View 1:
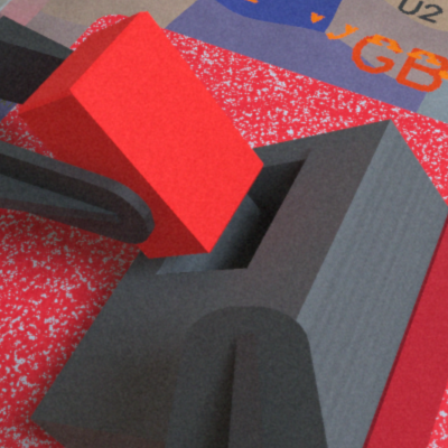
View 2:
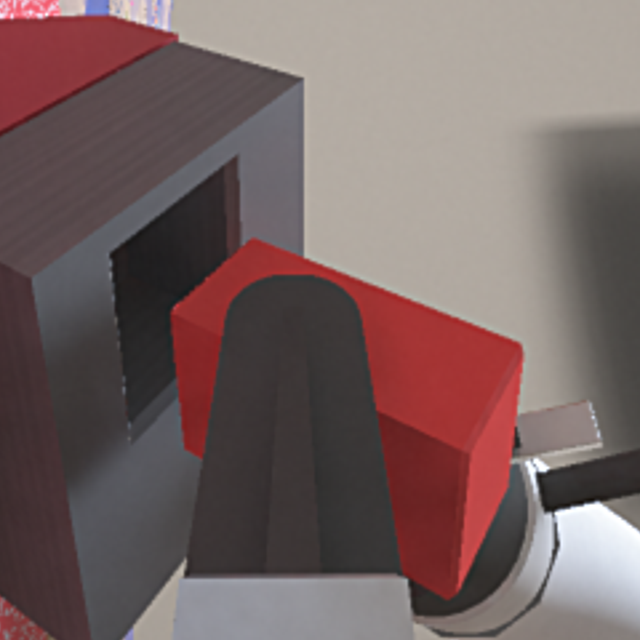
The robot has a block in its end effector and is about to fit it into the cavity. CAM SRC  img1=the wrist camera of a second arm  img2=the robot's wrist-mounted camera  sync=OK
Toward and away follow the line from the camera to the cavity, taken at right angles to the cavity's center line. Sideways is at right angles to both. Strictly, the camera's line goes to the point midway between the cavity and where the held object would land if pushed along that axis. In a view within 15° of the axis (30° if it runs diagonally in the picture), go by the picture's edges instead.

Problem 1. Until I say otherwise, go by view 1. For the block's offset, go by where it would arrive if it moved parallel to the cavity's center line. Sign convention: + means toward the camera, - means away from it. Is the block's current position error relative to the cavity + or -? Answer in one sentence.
The error is +.
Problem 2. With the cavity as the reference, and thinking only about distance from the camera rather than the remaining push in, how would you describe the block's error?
Closer to the camera than the target
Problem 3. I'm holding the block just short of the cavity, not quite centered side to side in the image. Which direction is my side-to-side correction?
Rightward.
